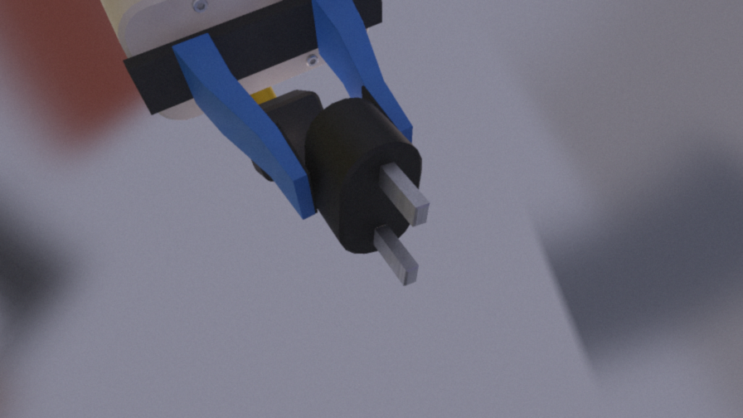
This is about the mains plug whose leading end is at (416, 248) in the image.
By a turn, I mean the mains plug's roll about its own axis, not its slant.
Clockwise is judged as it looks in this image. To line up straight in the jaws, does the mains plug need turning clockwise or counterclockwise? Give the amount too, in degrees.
counterclockwise, 11 degrees

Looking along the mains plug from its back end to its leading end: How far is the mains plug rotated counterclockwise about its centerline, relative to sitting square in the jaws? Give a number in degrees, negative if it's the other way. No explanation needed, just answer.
11
